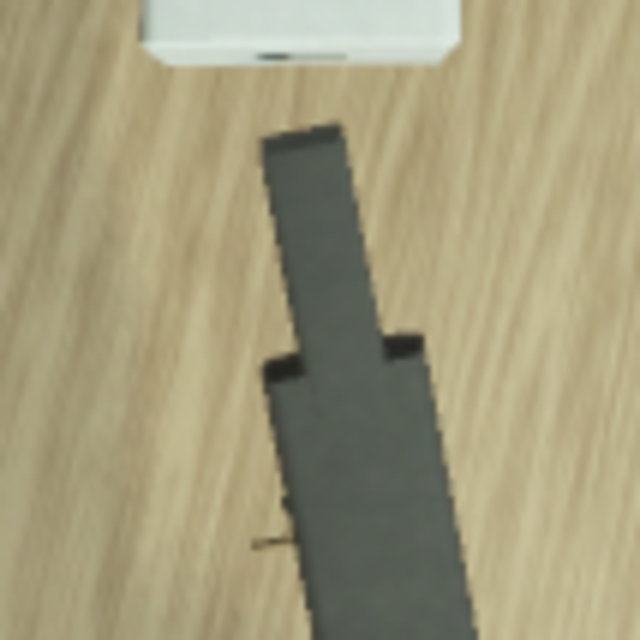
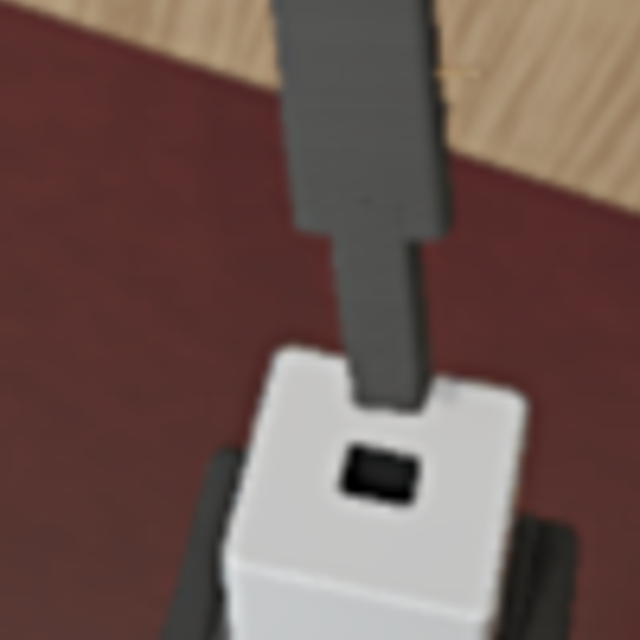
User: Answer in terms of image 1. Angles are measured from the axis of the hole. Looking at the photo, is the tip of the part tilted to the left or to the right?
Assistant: To the left.
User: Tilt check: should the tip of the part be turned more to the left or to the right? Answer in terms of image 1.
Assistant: right
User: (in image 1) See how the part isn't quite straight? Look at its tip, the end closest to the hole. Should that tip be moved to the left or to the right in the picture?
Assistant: Right
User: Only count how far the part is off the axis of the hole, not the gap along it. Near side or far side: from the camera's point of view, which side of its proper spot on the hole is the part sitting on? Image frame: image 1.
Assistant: Far side
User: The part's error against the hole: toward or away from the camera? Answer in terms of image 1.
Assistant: Away
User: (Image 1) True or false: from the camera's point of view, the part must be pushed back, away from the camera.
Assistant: False
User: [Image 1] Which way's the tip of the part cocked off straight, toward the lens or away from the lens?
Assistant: Toward
